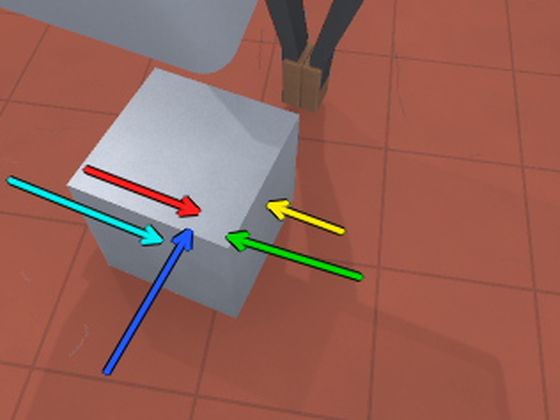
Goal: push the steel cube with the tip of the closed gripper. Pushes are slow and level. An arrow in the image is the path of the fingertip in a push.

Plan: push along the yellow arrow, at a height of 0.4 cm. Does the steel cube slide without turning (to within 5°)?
No
